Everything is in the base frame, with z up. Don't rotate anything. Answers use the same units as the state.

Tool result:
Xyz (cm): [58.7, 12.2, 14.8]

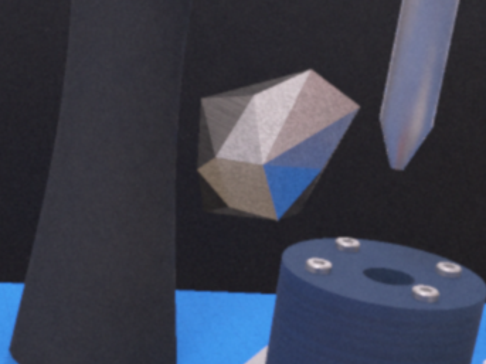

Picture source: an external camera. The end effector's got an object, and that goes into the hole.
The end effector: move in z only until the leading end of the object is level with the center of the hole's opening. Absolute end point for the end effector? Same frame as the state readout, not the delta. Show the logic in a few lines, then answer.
Now at [58.7, 12.2, 14.8]
Move by [0.0, 0.0, -2.7]
x: 58.7 + 0.0 = 58.7
y: 12.2 + 0.0 = 12.2
z: 14.8 - 2.7 = 12.1
=> [58.7, 12.2, 12.1]
